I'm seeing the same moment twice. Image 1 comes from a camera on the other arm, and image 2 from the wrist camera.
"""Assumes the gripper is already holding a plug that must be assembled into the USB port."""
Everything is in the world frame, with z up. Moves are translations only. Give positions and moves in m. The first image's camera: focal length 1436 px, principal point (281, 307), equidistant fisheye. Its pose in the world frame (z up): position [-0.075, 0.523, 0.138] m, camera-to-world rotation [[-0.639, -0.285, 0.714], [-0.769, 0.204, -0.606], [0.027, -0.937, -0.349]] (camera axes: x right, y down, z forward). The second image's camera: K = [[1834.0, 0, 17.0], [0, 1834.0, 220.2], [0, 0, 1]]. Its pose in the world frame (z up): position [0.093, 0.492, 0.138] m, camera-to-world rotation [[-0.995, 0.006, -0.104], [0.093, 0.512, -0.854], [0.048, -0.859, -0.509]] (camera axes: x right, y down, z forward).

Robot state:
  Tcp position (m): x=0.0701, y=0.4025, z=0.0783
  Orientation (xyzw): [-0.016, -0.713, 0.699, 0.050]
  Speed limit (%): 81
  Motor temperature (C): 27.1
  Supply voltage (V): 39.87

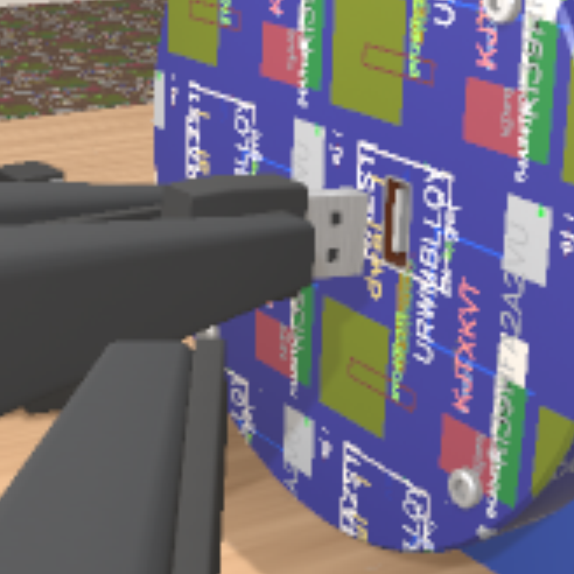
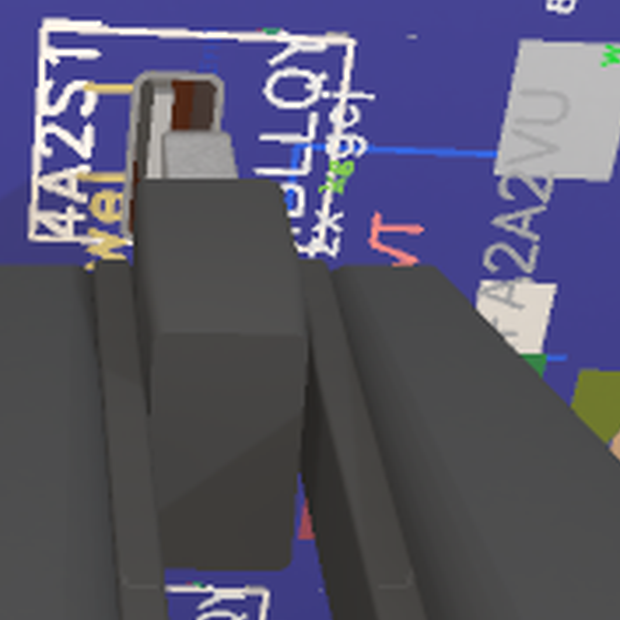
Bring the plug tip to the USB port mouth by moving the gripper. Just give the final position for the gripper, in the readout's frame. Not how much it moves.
x=0.0702, y=0.3947, z=0.0780
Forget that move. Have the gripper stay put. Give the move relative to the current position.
x=0.0000, y=0.0000, z=0.0000
